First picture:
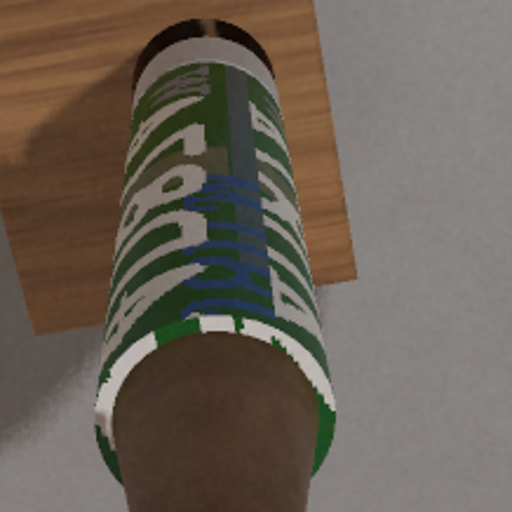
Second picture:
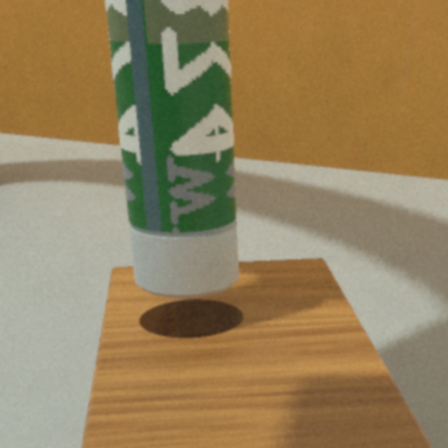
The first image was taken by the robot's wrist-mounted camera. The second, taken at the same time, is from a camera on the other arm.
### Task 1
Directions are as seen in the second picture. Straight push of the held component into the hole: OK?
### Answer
Yes. It's lined up and straight, so slide it straight in.
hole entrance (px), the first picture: (204, 88)
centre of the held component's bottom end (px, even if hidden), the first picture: (206, 104)
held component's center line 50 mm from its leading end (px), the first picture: (211, 277)
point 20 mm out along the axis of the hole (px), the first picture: (205, 141)
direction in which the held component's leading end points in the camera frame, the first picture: [-0.07, -0.40, 0.91]
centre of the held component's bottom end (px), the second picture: (187, 282)
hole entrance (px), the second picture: (191, 317)
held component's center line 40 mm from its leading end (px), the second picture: (169, 36)
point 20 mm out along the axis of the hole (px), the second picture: (184, 209)
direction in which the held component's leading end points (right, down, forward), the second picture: [-0.01, 0.88, 0.48]
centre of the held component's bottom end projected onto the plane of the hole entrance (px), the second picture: (190, 317)
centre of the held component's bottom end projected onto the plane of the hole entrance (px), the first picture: (206, 87)
